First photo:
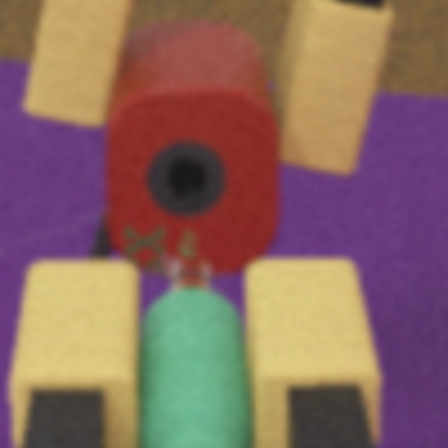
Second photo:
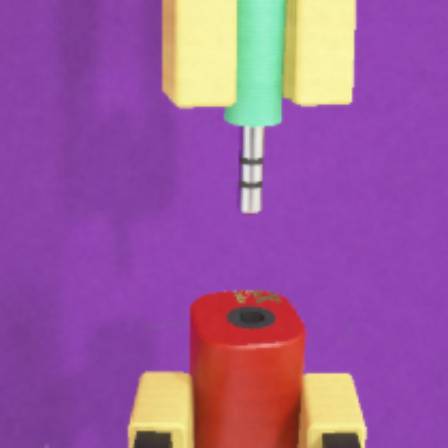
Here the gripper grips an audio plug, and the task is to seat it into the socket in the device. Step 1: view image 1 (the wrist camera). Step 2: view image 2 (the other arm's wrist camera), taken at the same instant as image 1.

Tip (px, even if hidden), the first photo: (189, 272)
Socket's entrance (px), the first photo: (186, 179)
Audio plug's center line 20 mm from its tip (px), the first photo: (193, 368)
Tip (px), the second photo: (249, 212)
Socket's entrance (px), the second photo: (251, 317)
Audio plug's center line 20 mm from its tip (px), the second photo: (254, 78)
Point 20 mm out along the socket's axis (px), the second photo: (255, 191)
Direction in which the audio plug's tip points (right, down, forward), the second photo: [-0.04, 0.93, 0.37]
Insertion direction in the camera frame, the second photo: [-0.04, 0.93, 0.37]
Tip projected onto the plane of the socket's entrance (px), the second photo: (246, 308)
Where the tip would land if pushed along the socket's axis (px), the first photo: (187, 211)
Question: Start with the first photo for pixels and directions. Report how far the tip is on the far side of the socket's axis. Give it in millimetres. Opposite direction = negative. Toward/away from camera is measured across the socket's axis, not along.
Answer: 3.2
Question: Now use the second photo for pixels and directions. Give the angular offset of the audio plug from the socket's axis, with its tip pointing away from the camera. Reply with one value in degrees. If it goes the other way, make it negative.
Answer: 0
